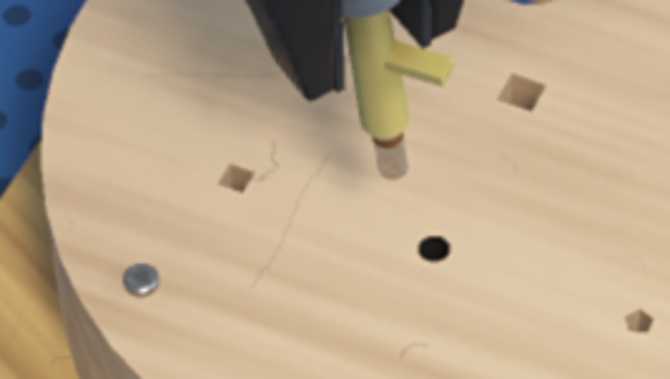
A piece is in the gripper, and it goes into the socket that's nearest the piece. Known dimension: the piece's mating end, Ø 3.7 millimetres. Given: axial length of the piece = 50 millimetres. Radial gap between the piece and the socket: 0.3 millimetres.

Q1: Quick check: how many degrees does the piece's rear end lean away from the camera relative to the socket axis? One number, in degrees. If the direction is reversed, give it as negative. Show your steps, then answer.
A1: If it were straight, the piece would be seen about 38° from end-on
It's seen about 35° from end-on
Its rear end leans 38 - 35 = 3° nearer to the camera, so its tip points further from the camera
Answer: -3
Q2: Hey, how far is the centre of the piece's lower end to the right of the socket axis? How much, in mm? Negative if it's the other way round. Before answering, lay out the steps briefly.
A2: Tip at (393, 167), socket at (434, 248)
Gap along the axis ≈ 23.5 mm
Pushed straight in, it lands at (396, 286)
Its miss has a component of 38.7 px to the left
Scale that way ≈ 8.06 px/mm
Offset = 38.7 / 8.06 = 4.8 mm
Answer: -4.8
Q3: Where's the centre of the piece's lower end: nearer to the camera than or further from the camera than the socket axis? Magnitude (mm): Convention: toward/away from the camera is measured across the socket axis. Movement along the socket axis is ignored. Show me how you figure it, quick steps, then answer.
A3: Tip at (393, 167), socket at (434, 248)
Gap along the axis ≈ 23.5 mm
Pushed straight in, it lands at (396, 286)
Its miss has a component of 36.7 px nearer to the camera
Scale that way ≈ 6.5 px/mm
Offset = 36.7 / 6.5 = 5.6 mm
Answer: Nearer, 5.6 mm
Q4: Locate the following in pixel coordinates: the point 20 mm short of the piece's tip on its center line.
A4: (375, 67)
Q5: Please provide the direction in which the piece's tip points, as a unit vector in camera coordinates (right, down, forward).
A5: [0.06, 0.64, 0.77]
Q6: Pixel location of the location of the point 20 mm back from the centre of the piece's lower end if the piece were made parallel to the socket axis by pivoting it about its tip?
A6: (391, 58)
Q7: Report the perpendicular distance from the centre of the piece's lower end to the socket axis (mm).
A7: 7.4 mm
